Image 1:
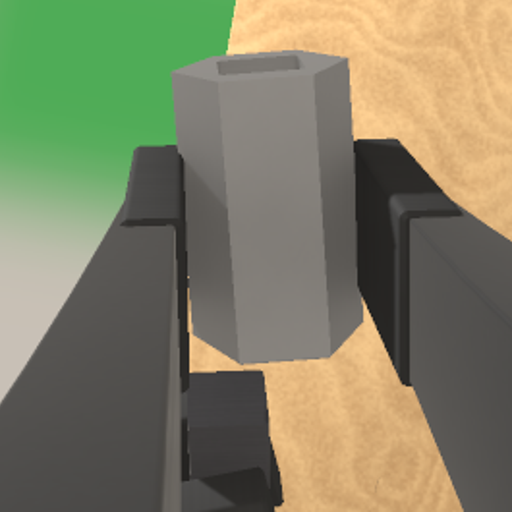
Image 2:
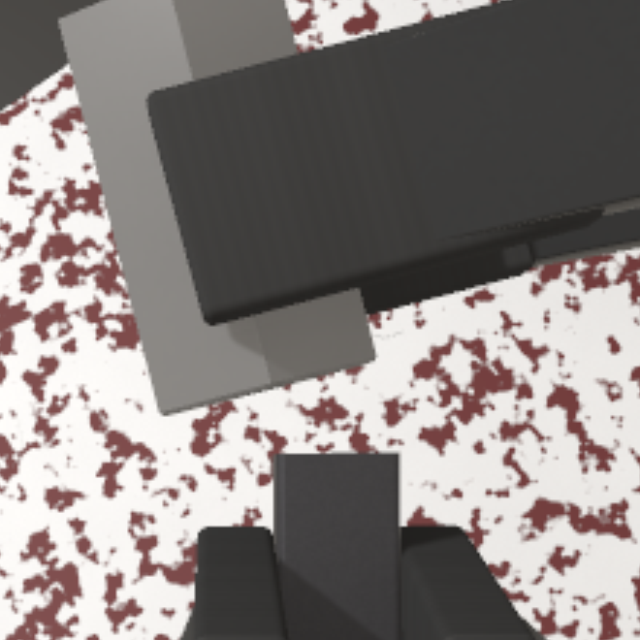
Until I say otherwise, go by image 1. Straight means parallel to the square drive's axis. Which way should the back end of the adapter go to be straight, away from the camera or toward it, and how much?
Toward the camera, 14 degrees.

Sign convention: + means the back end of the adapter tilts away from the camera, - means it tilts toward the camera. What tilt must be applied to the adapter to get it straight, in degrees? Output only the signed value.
-14

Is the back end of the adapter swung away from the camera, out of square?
Yes

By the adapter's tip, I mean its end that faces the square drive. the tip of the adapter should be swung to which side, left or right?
left

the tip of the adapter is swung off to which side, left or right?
right

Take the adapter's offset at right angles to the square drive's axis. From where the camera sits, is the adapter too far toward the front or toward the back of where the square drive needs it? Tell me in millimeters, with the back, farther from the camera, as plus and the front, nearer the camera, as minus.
+5.5 mm

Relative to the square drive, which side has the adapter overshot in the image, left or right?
Right

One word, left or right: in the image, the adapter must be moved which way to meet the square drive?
left
